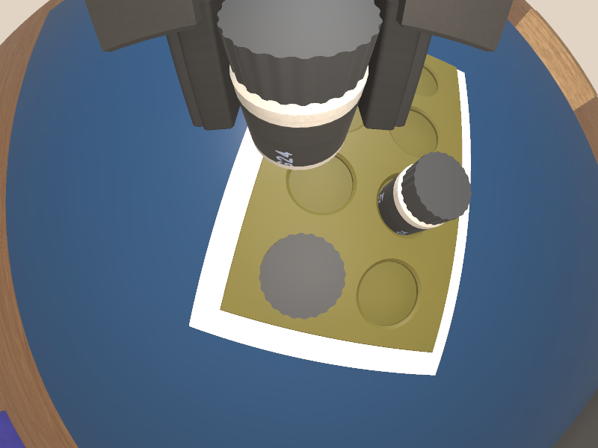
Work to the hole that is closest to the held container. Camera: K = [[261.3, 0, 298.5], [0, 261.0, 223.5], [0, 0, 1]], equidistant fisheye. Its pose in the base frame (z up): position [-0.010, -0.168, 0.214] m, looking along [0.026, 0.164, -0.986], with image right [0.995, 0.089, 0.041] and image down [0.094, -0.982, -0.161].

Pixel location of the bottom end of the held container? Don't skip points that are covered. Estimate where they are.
(298,129)
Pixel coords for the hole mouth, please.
(321,180)
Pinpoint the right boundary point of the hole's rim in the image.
(353,187)
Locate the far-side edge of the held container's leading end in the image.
(306,98)
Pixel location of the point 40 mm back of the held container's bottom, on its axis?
(299,27)
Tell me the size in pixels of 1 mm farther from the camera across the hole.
2.0
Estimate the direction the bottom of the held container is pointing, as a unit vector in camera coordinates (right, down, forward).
[0.00, 0.14, 0.99]
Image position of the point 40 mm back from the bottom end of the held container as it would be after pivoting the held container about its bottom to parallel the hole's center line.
(307,25)
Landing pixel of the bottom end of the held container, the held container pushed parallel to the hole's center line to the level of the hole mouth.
(294,176)
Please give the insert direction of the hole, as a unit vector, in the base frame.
[0.00, 0.00, -1.00]
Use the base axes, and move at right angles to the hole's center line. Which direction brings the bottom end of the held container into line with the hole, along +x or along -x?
+x
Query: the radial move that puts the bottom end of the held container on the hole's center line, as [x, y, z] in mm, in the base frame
[12.8, -0.2, 0.0]
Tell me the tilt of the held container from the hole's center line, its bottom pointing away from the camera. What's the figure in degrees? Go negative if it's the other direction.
+1.4
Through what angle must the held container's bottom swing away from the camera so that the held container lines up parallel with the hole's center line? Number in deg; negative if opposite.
-1.4
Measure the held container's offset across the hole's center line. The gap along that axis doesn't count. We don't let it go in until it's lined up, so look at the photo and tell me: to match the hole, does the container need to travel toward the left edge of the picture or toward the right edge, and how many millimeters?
Toward the right edge, 12.7 mm
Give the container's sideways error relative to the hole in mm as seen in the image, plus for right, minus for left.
-12.7 mm
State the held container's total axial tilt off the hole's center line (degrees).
2.3°
